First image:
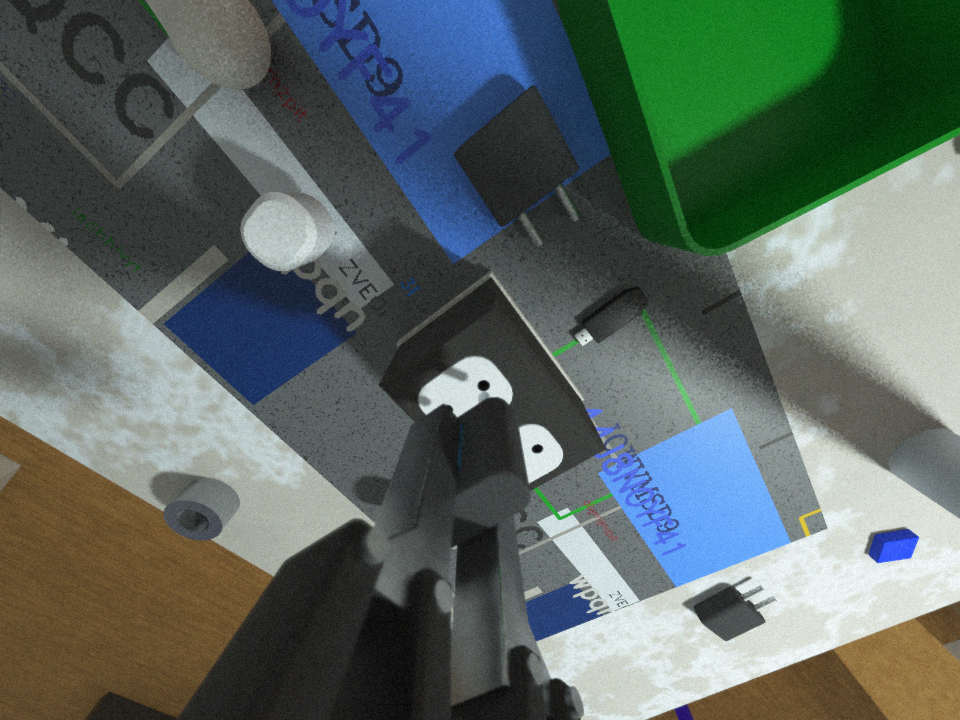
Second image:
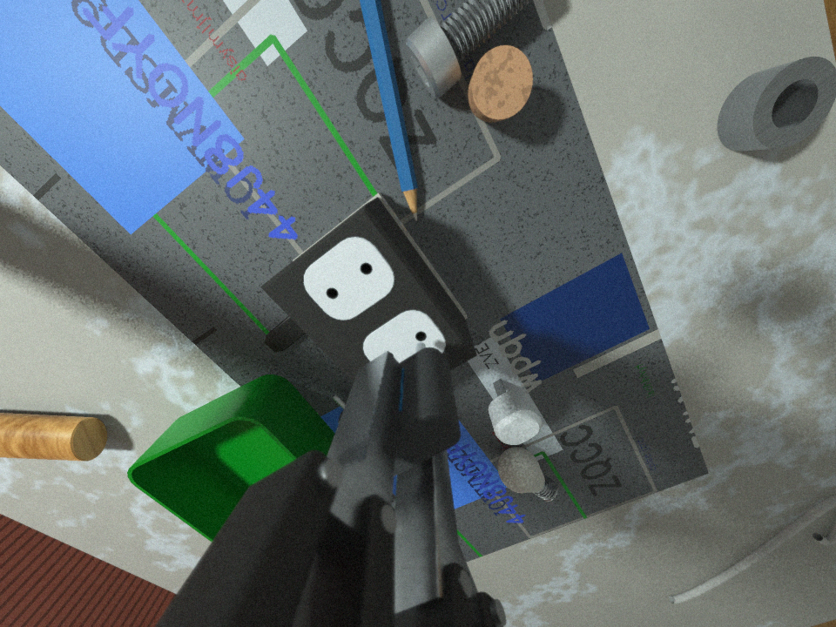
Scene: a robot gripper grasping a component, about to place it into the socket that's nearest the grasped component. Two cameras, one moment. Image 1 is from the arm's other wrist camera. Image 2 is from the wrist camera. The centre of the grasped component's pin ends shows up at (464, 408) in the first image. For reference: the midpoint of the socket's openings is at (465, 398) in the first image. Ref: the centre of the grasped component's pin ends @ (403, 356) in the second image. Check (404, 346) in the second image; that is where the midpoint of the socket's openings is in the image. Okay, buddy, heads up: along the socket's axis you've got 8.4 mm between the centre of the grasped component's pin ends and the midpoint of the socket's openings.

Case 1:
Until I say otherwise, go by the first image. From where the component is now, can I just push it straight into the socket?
Yes. It's lined up and straight, so slide it straight in.
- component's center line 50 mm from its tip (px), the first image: (457, 513)
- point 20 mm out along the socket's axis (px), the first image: (463, 426)
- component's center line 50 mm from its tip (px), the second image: (396, 448)
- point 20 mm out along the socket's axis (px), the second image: (402, 371)
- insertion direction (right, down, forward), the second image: [-0.01, -0.41, 0.91]
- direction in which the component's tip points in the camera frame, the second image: [-0.01, -0.41, 0.91]
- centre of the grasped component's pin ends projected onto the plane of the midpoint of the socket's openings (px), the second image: (404, 347)
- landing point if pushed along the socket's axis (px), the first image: (465, 397)
